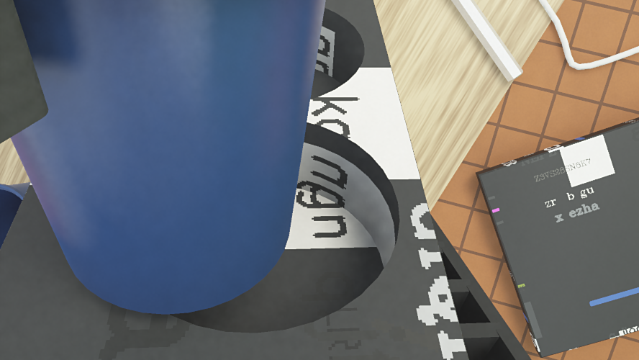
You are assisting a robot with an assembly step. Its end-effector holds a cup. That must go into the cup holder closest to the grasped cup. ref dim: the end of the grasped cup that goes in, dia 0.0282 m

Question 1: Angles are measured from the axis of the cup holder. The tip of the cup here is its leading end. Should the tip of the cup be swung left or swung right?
It should be swung right.
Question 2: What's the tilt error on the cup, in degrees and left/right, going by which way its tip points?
4° left
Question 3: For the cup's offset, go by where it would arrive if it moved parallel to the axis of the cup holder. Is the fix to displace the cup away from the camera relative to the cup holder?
Yes
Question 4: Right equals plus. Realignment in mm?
10 mm
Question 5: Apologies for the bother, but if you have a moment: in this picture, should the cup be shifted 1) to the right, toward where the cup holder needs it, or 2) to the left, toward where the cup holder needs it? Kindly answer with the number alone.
1
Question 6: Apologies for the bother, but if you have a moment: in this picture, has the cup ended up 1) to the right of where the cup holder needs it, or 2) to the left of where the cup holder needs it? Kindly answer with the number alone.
2
